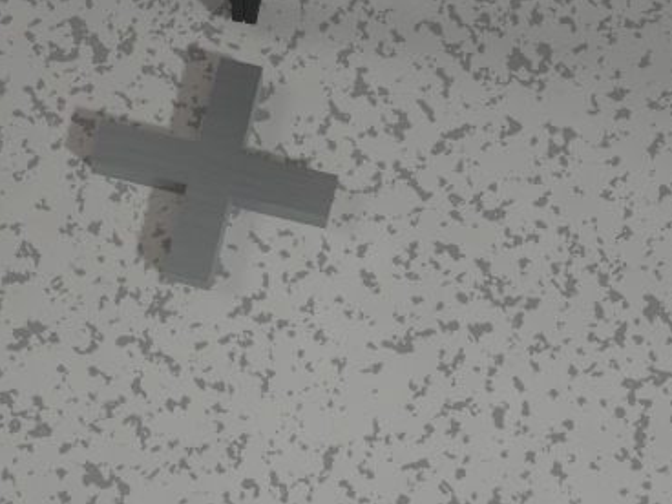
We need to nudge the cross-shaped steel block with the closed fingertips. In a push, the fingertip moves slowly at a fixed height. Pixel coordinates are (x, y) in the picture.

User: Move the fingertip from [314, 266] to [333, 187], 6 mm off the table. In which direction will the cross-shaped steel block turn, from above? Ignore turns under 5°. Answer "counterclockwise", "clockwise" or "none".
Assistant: counterclockwise
